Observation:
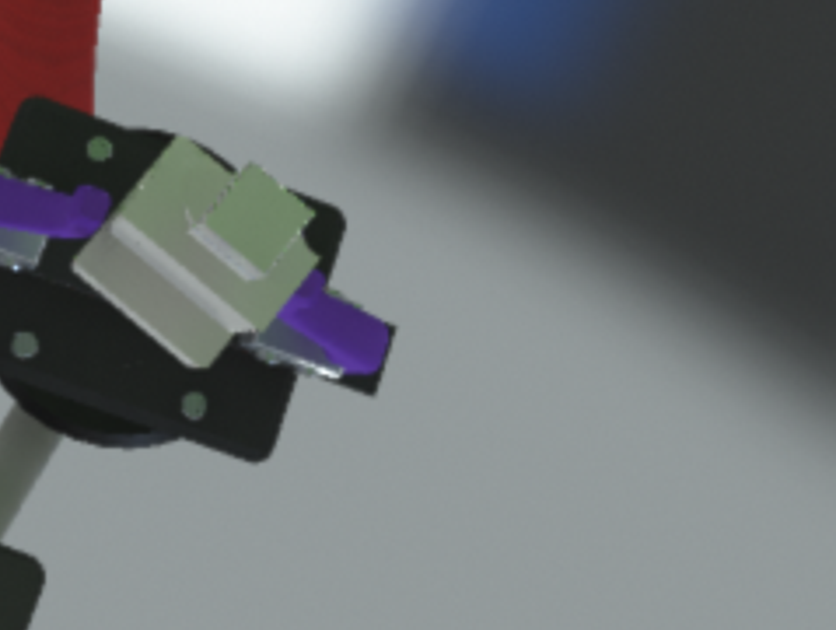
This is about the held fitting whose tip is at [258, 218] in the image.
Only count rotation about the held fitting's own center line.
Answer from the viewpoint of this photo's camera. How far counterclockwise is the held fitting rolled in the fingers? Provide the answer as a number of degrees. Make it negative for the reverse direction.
-19

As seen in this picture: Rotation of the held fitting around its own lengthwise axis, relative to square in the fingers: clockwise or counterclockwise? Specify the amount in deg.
clockwise, 19°

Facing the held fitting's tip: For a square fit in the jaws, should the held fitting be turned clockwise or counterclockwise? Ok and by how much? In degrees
counterclockwise, 19°
